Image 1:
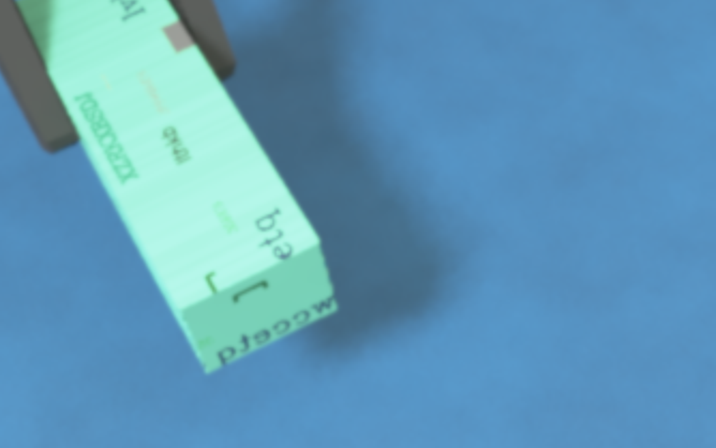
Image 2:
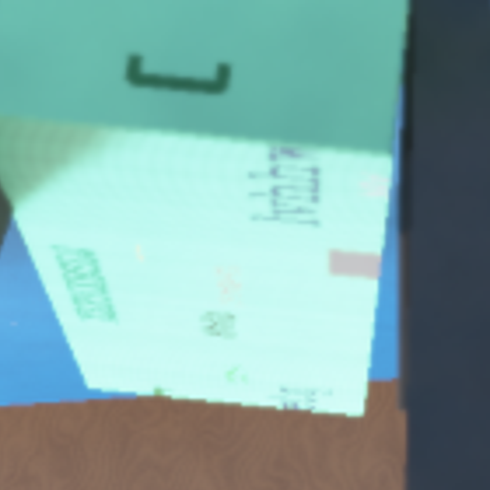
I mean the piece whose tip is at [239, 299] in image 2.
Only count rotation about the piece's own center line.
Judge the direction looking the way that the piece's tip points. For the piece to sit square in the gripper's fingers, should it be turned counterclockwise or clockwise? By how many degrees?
5° counterclockwise

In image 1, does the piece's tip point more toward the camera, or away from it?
Toward

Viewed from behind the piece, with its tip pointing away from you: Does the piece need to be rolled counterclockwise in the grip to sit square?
Yes
